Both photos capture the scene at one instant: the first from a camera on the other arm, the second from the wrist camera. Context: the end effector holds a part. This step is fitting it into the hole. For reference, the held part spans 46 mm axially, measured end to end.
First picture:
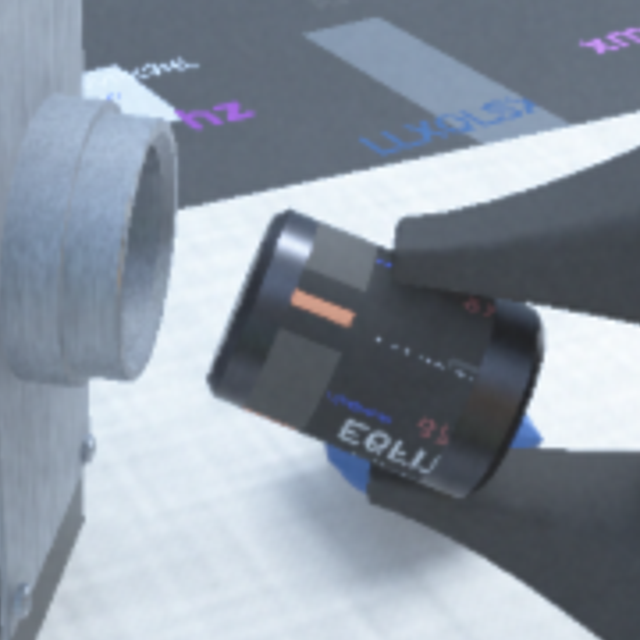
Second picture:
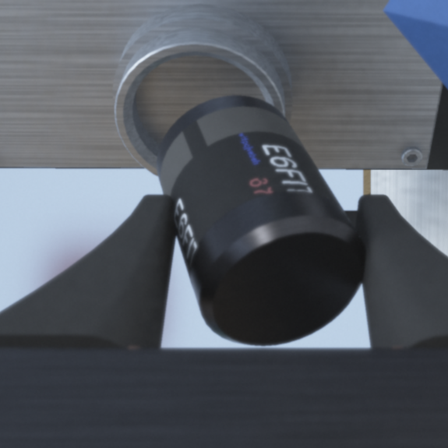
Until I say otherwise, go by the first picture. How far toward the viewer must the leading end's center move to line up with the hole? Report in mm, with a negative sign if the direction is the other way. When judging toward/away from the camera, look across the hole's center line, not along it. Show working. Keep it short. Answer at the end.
The first picture: leading end at (239, 297), hole at (150, 251)
The second picture: leading end at (224, 153), hole at (200, 122)
Let g be the gap along the axis, d the offset away from the first picture's camera, and s the offset downward in the first picture
s ≈ 5.7 mm
In the first picture it looks 15.1 mm out along the axis: 0.98 g + 0.19 d = 15.1
In the second picture it looks 6.2 mm out along the axis: 0.53 g - 0.79 d + 0.3 s = 6.2
Solving: g = 14.6 mm, d = 4.1 mm
Answer: +4.1
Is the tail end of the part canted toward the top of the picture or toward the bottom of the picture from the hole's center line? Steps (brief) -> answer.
Leading end at (239, 297)
30 mm back along its center line: (411, 368)
If it were straight, that would be at (426, 321)
The difference has a component of 49.4 px toward the bottom of the picture
At about 6.27 px/mm, that's 49.4 / 6.27 = 7.9 mm
Its tail end leans asin(7.9 / 30) = 15° that way, so its leading end points toward the top of the picture
Answer: down
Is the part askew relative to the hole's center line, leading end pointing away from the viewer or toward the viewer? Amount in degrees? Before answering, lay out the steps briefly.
If it were straight, the part would be seen about 82° from end-on
It's seen about 92° from end-on
Its tail end leans 92 - 82 = 10° away from the viewer, so its leading end points toward the viewer
Answer: 10° toward
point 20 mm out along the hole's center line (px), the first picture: (273, 266)
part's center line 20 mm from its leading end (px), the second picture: (248, 205)
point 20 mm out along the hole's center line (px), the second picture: (192, 168)
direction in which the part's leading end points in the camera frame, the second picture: [-0.30, -0.62, 0.73]
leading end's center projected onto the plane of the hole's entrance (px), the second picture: (228, 120)
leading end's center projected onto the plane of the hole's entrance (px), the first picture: (150, 286)
